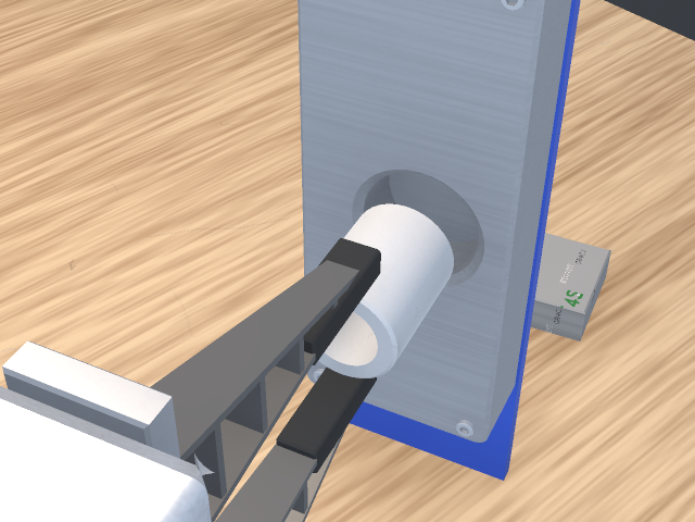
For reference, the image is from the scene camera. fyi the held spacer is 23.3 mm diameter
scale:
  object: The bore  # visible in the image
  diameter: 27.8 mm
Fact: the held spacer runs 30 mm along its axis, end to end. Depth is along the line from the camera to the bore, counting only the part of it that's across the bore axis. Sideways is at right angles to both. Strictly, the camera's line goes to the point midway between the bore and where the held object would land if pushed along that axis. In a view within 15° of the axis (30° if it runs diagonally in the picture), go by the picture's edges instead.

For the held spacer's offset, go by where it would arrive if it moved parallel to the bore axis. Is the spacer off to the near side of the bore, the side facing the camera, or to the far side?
near
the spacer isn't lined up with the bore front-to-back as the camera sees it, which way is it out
forward, toward the camera
